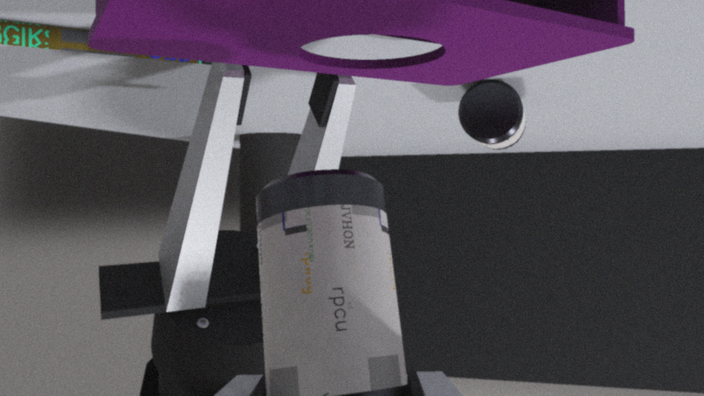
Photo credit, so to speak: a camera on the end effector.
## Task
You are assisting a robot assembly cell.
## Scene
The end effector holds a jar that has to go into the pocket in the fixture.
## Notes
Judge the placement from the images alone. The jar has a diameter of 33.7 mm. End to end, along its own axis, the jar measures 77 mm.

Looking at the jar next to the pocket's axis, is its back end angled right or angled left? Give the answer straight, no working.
right
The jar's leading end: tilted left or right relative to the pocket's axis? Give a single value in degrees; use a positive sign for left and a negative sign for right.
5.1
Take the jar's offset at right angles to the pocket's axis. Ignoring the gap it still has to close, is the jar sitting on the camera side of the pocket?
Yes
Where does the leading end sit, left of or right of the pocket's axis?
left
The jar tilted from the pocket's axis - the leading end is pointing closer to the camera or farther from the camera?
farther
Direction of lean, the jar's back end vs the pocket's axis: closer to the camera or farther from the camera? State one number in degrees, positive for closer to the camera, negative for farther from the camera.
17.3
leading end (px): (319, 187)
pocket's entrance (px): (371, 54)
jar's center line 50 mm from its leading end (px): (337, 384)
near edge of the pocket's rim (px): (375, 34)
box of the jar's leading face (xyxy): [263, 169, 374, 203]
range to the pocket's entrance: 16.7 cm
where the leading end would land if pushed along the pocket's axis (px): (318, 47)
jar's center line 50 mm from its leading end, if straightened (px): (321, 375)
